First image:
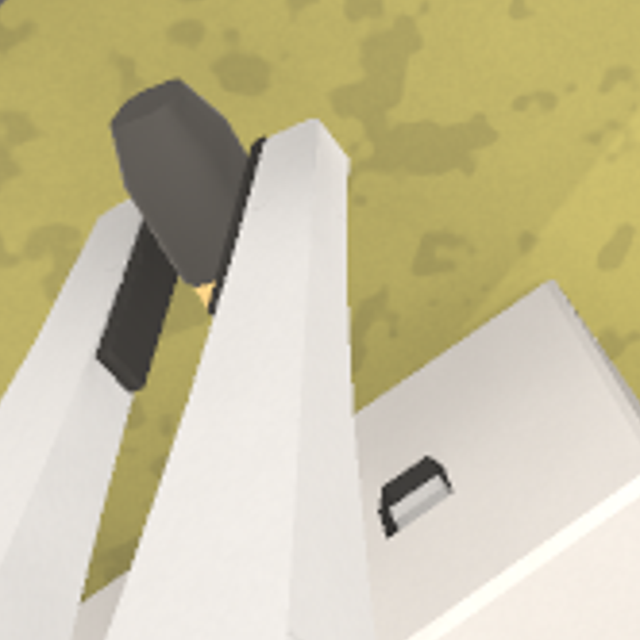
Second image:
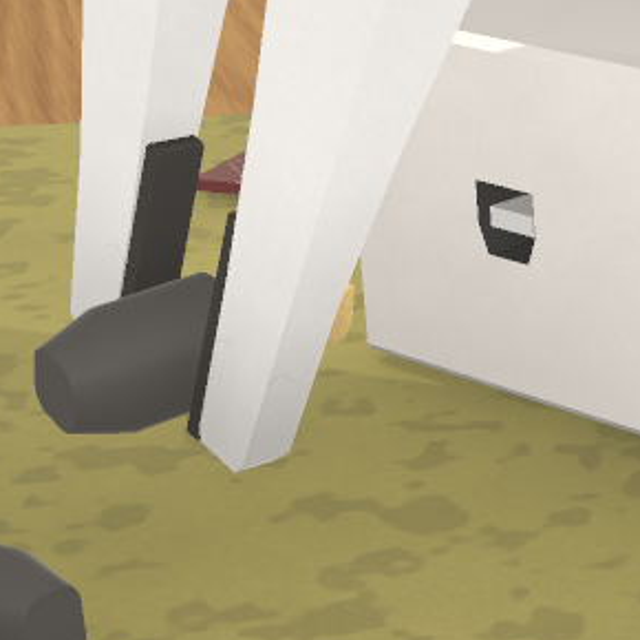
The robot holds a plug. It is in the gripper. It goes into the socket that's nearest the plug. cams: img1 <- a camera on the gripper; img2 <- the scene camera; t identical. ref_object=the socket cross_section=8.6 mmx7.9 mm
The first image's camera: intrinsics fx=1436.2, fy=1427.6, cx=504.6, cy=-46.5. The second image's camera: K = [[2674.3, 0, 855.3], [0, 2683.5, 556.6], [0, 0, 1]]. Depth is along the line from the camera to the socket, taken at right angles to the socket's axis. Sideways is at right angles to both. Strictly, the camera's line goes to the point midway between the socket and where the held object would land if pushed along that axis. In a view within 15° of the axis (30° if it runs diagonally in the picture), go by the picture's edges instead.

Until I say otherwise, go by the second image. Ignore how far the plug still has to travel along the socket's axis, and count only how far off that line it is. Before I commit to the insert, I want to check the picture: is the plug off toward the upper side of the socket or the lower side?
It's off toward the lower side in the picture.

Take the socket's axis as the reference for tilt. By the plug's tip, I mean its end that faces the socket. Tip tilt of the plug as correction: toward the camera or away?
As correction, the tip should be tilted 7° away from the camera.

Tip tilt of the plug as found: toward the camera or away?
As found, the tip is tilted 7° toward the camera.

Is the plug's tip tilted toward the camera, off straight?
Yes.

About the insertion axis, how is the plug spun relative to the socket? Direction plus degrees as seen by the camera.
CW 20°
